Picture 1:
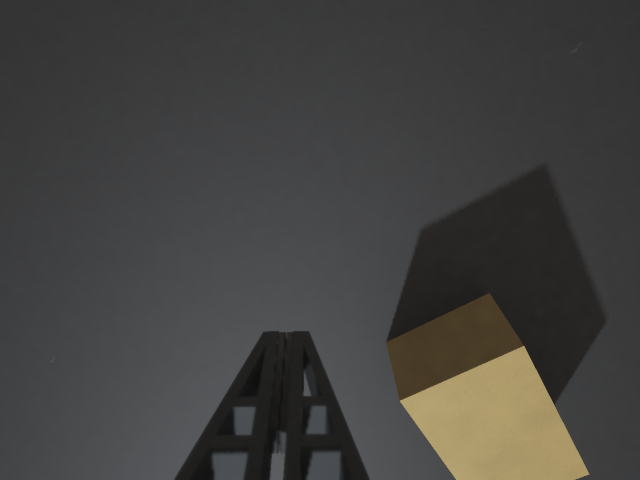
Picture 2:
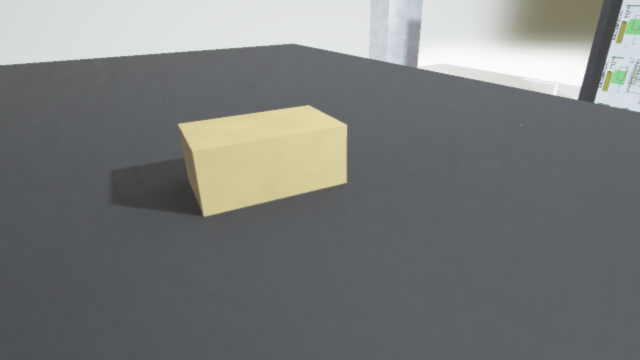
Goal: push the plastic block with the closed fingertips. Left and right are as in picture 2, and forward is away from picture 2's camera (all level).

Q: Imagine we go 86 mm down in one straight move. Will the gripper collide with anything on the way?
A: No.
